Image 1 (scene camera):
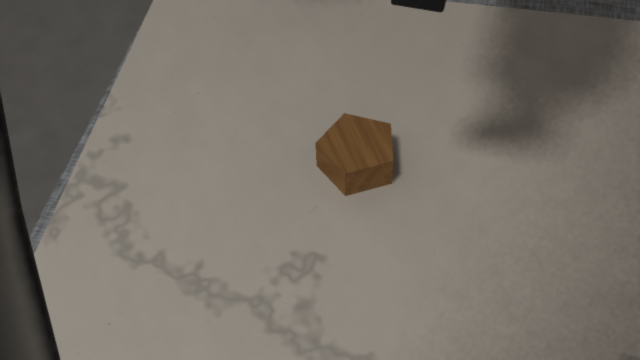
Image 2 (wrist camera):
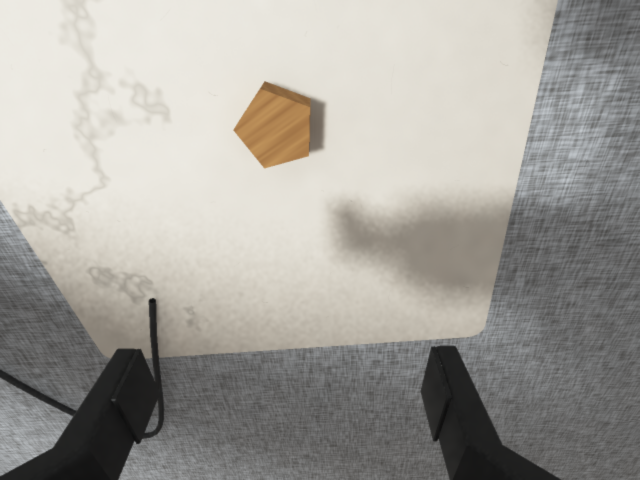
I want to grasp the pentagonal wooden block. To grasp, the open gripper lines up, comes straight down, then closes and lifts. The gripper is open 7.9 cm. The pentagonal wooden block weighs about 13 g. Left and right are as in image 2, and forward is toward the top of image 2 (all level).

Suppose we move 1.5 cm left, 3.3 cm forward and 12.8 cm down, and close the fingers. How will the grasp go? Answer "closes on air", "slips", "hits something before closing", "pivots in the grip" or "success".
success

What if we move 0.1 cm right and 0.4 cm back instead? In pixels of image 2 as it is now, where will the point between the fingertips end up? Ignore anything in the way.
[292, 378]

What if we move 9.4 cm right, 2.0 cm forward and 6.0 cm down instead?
[535, 208]

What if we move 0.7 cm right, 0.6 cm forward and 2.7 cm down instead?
[312, 290]

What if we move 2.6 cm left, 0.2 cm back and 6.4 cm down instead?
[238, 248]
